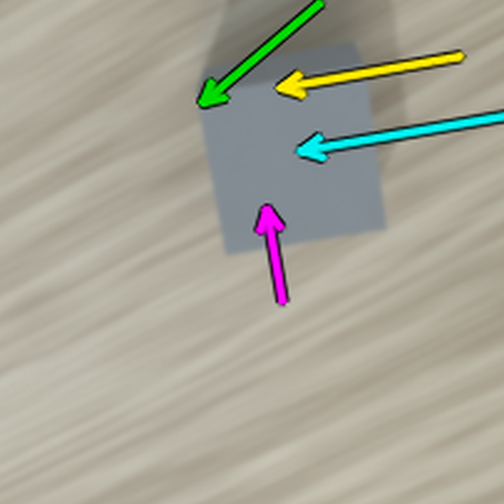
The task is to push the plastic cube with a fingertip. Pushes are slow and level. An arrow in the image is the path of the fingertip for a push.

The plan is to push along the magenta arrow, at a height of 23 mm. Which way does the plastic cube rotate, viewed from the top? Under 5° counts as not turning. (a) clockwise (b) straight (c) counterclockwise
a

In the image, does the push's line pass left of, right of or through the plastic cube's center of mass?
Left of it

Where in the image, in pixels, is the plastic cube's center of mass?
(291, 145)
